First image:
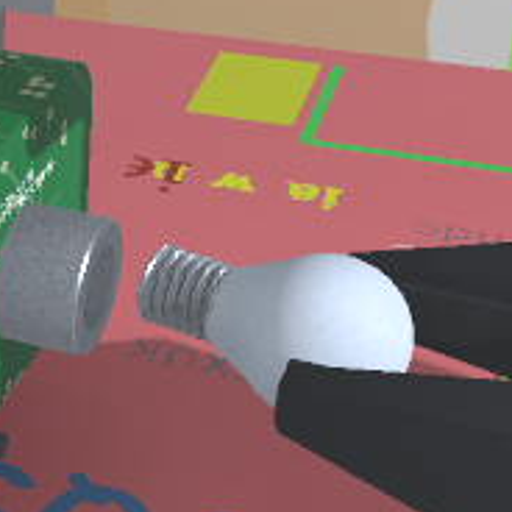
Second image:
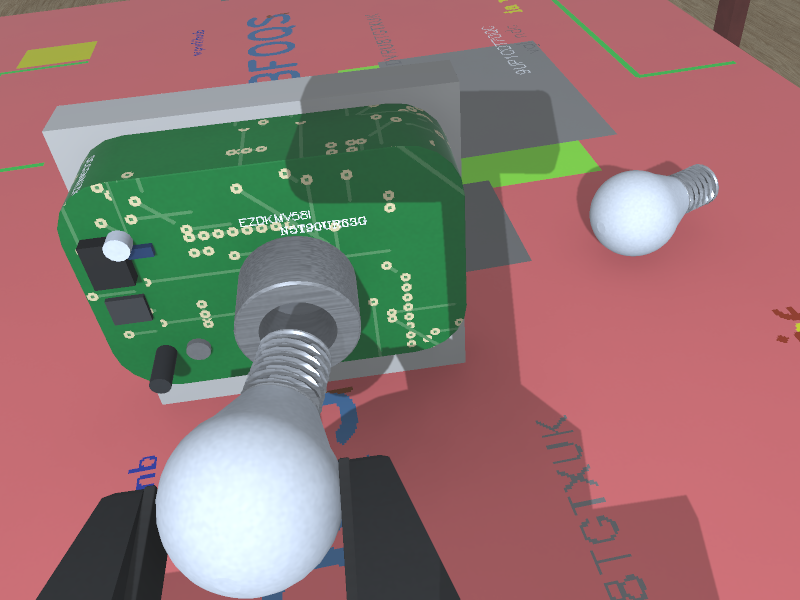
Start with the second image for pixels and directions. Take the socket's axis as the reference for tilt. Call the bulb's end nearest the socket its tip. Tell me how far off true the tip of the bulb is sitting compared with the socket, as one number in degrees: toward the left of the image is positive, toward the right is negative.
-12°
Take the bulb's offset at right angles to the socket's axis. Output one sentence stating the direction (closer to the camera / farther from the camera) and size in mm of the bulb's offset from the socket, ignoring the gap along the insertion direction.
The bulb is 3.0 mm closer to the camera.
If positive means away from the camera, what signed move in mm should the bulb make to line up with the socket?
+3.0 mm
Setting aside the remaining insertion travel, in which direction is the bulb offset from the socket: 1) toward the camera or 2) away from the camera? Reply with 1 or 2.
1
